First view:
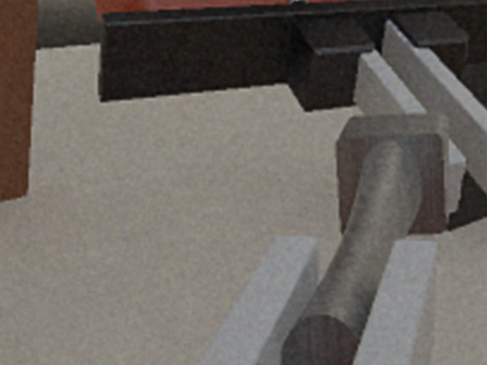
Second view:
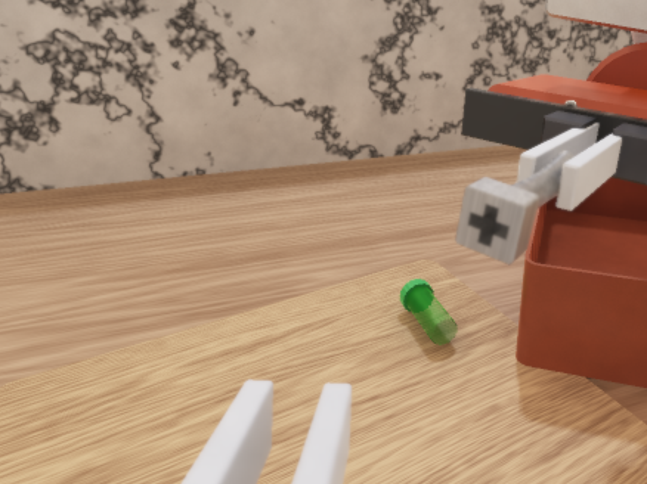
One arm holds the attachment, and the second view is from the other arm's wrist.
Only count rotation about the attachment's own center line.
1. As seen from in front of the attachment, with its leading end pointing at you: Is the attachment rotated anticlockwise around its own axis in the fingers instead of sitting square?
no

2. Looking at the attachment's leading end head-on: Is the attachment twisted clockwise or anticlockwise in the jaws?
clockwise

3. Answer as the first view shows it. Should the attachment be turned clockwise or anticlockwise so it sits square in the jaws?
clockwise
